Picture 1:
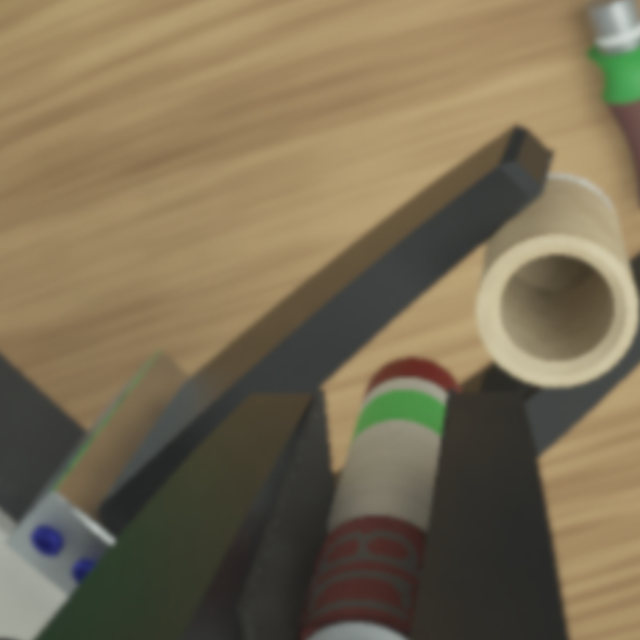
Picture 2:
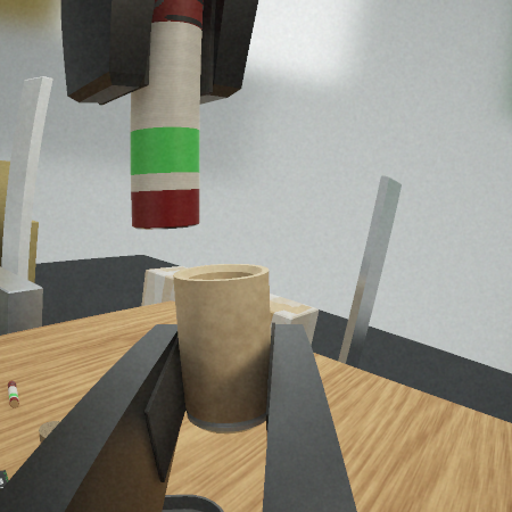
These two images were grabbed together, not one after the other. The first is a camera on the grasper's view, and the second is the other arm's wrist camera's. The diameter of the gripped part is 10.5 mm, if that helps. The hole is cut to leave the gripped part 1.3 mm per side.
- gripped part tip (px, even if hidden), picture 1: [414, 399]
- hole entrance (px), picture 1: [557, 312]
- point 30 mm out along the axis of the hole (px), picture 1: [562, 434]
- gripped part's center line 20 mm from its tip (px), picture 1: [394, 499]
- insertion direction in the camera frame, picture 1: [0.03, -0.43, 0.90]
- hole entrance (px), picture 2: [221, 271]
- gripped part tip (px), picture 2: [166, 226]
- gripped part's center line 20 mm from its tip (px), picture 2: [165, 97]
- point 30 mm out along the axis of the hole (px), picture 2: [216, 111]
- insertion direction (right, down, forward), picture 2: [0.02, 0.95, 0.30]
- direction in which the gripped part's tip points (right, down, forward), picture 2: [-0.01, 0.95, 0.31]
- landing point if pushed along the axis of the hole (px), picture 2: [170, 290]
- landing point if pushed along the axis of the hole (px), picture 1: [423, 362]
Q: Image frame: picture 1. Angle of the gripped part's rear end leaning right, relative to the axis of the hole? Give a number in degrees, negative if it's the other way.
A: 1
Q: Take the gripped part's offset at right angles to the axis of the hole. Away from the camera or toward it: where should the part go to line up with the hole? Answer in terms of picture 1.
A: Toward it
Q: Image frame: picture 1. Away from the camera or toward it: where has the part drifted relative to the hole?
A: Away from it
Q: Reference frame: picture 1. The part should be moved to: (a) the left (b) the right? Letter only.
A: b
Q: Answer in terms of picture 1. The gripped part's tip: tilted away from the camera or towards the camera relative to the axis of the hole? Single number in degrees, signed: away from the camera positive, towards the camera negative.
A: -2
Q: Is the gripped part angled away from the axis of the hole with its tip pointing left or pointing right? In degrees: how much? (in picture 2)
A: 1° left
